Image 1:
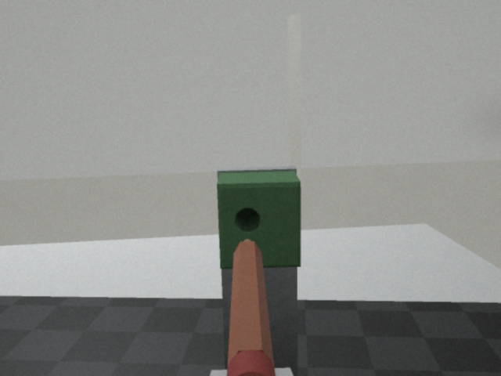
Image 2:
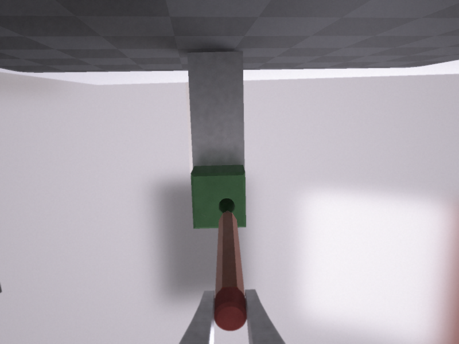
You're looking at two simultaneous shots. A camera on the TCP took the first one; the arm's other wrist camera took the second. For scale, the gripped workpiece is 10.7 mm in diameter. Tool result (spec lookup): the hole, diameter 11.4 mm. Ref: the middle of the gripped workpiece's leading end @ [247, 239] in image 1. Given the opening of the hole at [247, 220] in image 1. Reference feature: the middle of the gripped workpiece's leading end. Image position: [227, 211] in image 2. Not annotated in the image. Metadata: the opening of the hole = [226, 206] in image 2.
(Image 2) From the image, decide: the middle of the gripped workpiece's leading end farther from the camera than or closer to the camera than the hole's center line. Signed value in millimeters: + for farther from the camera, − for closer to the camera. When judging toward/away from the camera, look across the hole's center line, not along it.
-3.0

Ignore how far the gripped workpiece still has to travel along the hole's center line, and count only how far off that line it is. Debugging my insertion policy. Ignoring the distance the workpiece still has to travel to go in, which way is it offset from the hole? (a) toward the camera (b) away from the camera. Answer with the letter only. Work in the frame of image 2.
a

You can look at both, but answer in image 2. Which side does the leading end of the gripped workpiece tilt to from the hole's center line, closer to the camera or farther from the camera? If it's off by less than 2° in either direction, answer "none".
none

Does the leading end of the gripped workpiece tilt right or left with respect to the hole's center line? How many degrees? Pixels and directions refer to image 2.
0°
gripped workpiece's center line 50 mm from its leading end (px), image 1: [248, 287]
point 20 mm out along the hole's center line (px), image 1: [248, 233]
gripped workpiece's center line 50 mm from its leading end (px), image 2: [228, 243]
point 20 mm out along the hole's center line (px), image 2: [226, 215]
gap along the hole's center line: 19.7 mm
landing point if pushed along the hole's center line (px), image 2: [227, 202]
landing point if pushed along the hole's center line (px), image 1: [246, 226]
